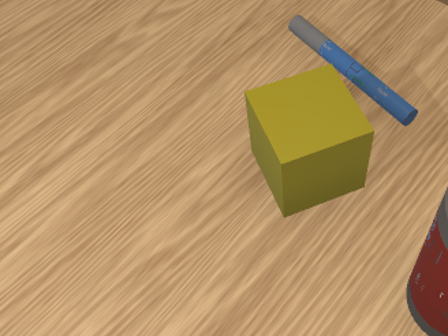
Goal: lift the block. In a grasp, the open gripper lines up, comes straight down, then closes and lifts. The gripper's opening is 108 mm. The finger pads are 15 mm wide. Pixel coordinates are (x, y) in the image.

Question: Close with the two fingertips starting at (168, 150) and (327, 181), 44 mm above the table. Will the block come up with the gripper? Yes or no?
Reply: No
